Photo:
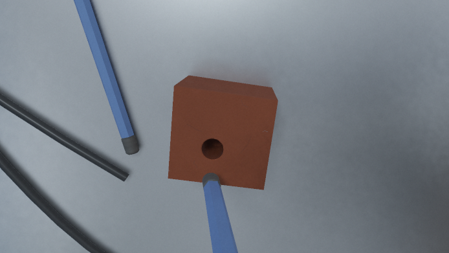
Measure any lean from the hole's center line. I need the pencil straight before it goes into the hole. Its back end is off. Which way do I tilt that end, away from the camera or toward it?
Away from the camera.

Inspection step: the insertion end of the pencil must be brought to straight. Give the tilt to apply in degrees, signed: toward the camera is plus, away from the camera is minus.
3°

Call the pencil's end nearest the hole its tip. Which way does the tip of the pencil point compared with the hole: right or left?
Left

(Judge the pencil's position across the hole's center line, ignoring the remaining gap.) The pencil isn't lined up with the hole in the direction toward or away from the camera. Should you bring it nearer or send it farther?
Nearer
